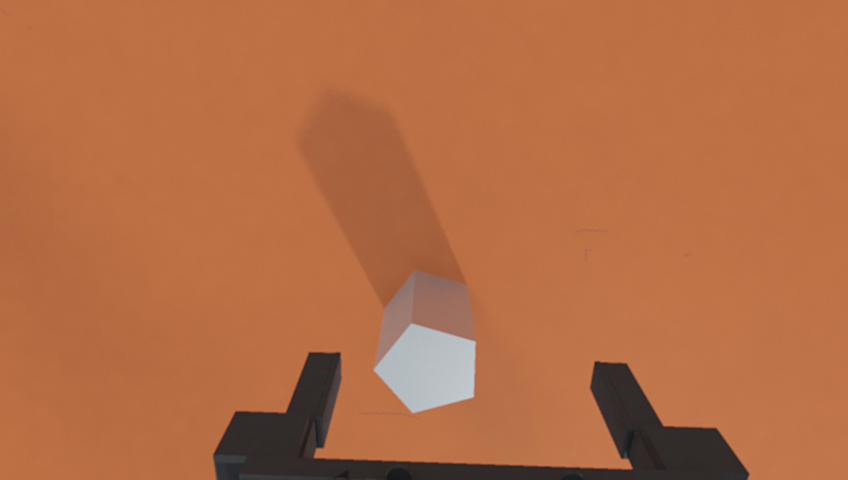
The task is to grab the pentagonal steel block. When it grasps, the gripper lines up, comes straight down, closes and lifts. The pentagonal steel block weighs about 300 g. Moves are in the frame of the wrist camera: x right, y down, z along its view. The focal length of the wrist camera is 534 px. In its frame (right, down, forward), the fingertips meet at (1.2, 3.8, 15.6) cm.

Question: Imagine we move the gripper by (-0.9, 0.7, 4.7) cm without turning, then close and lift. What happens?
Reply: It's held firmly, and lifts cleanly.

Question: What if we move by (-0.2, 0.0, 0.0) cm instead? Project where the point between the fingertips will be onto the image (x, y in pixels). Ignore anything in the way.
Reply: (459, 369)

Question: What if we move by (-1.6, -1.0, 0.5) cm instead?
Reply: (411, 332)
